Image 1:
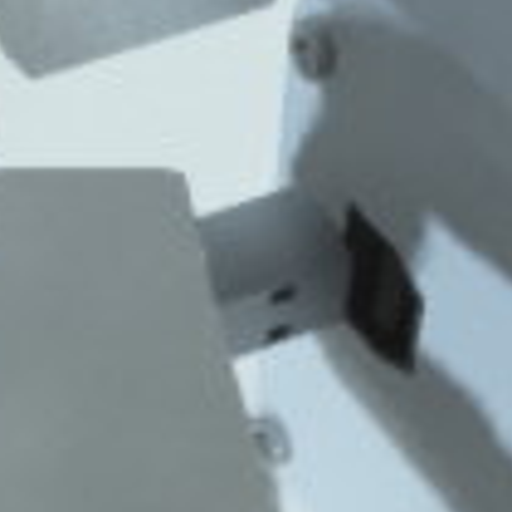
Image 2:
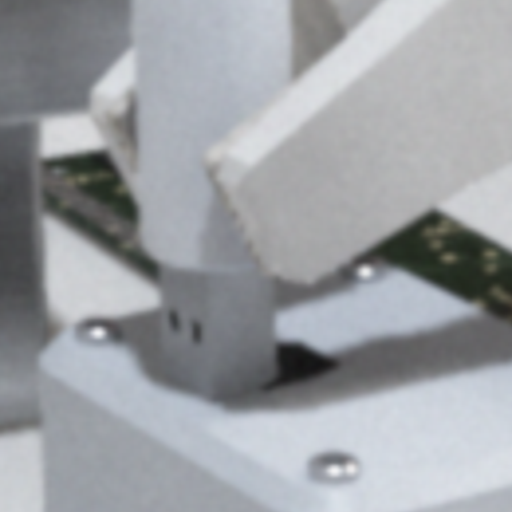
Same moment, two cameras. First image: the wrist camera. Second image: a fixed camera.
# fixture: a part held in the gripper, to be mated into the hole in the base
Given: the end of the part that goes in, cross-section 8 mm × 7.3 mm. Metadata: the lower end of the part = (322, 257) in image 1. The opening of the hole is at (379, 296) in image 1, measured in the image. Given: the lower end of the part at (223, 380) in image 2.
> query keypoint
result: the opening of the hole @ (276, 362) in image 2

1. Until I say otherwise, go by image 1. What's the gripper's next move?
Move the part 0.0038 m toward the bottom of the picture and 0.0054 m to the near side. Then guide it straight in.
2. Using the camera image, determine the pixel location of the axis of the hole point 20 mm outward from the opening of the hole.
(117, 395)
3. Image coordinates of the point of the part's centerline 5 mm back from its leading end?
(261, 279)
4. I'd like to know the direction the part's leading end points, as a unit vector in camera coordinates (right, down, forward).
[0.89, -0.32, 0.33]
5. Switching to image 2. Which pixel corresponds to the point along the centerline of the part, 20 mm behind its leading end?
(215, 157)
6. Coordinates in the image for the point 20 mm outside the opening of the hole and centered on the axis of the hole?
(272, 143)
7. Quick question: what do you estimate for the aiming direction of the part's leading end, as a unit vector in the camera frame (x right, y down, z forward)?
[0.05, 0.98, 0.19]
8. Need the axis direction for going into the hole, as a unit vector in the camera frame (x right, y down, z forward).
[0.04, 0.98, 0.21]
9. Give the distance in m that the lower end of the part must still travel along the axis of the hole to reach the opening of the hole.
0.0002 m
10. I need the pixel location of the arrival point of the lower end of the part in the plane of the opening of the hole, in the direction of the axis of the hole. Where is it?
(223, 383)
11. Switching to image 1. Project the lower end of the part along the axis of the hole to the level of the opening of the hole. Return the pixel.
(325, 256)
